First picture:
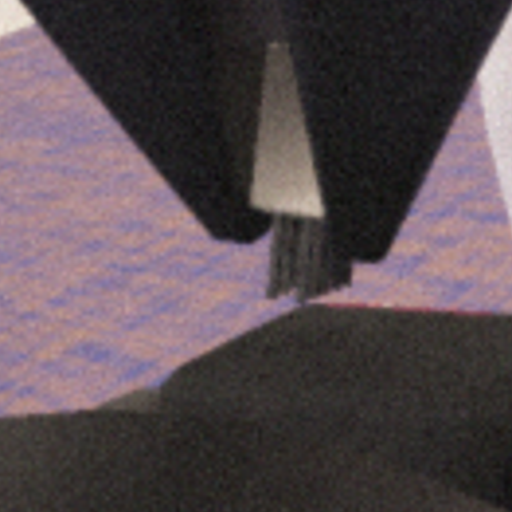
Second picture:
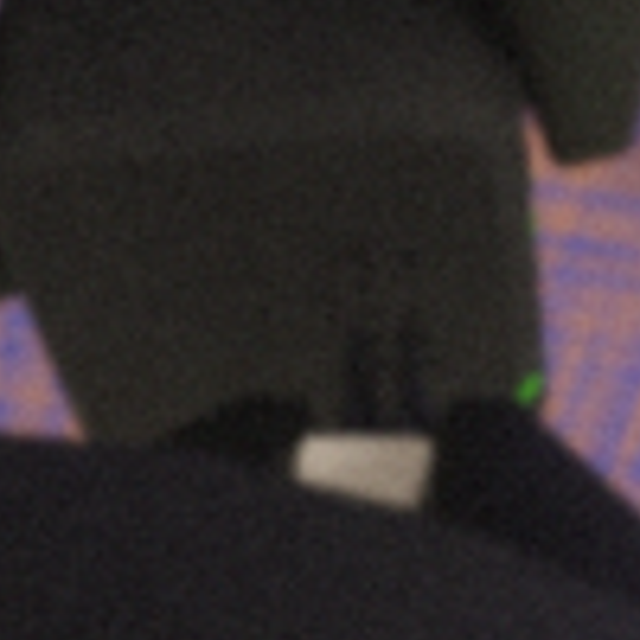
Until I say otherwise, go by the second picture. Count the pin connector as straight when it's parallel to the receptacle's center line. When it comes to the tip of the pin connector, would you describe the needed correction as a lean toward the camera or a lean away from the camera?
Away

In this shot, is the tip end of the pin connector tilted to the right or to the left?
It's tilted to the right.
